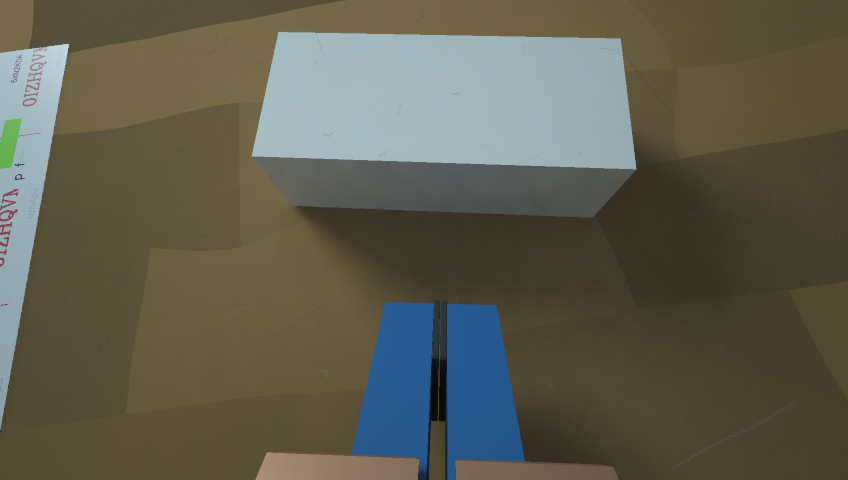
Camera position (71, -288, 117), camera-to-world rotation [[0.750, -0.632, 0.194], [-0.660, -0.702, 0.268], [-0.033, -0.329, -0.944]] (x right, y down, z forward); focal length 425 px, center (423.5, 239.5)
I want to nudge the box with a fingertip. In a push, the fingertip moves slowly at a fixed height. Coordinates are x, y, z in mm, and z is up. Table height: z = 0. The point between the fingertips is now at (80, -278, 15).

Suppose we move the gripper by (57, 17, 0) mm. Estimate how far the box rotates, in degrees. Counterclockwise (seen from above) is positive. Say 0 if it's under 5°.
26

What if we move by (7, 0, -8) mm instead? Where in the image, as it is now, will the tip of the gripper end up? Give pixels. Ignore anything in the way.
(460, 315)
